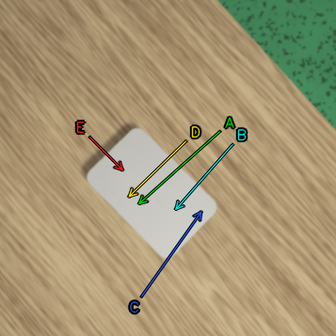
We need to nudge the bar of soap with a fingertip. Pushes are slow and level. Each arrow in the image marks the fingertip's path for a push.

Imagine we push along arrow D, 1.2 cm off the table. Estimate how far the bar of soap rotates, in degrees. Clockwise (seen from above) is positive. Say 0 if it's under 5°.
-35
